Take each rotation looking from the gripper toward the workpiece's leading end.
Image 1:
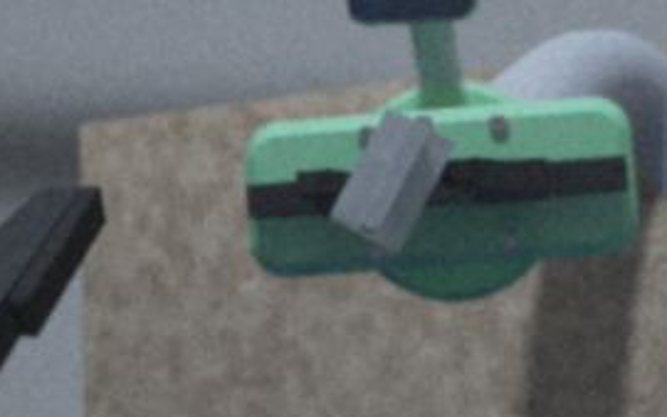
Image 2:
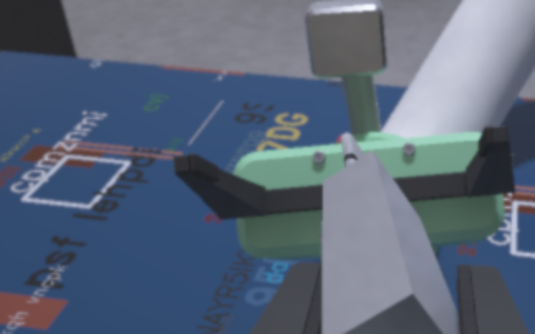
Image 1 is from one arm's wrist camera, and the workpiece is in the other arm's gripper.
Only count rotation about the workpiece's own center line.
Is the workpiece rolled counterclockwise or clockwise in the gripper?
counterclockwise

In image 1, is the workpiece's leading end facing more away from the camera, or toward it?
toward
